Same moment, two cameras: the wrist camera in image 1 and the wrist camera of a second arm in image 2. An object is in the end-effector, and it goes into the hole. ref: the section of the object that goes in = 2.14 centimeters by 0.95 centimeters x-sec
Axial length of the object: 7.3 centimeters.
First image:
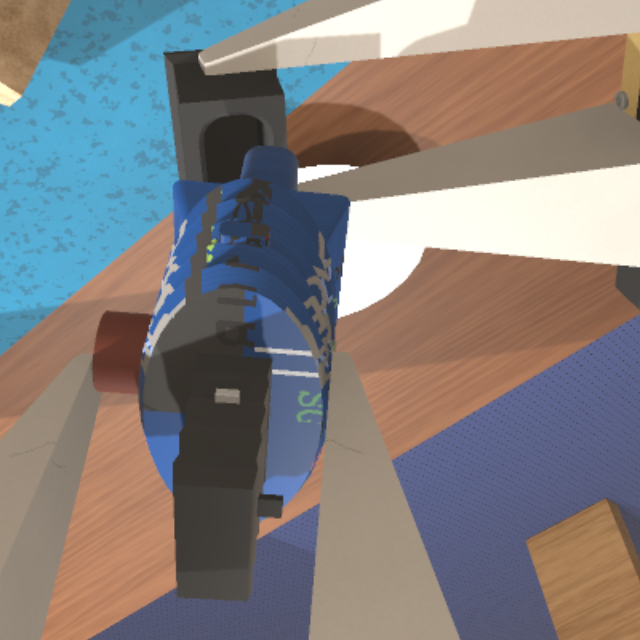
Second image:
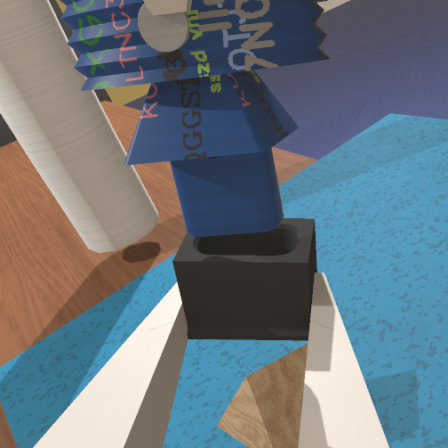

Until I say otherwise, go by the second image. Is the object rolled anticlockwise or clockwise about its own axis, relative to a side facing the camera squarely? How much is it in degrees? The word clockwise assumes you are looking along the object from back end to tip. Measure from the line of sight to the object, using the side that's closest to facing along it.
clockwise, 23.1°
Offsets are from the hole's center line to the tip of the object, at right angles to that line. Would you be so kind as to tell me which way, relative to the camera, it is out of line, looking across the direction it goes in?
Toward the camera
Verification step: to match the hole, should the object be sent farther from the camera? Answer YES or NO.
YES
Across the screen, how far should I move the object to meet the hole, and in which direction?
2 mm to the right
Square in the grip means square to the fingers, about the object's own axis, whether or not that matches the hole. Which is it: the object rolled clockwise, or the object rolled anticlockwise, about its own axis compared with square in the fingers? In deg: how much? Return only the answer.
clockwise, 6.9°
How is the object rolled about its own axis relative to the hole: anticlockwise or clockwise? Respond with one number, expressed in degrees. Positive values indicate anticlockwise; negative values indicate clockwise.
-5.6
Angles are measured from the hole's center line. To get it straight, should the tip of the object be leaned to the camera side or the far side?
Lean it 15.5° to the far side.
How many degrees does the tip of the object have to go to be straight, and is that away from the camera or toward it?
15.5°, away from the camera
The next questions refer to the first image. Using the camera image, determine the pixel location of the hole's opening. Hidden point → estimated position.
(239, 176)
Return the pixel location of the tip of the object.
(270, 193)
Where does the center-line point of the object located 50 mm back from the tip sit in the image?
(236, 402)
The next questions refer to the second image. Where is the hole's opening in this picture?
(247, 238)
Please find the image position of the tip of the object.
(236, 227)
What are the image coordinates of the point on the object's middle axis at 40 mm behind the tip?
(196, 38)
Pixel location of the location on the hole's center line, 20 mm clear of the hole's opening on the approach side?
(237, 162)
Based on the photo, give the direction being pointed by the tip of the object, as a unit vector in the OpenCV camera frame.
[0.12, 0.94, 0.32]
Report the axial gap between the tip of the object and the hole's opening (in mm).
6 mm
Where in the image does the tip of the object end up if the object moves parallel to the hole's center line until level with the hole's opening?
(239, 250)
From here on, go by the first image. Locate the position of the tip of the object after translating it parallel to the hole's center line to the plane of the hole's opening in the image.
(265, 177)
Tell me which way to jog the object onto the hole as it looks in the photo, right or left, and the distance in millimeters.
Left, 5 millimeters
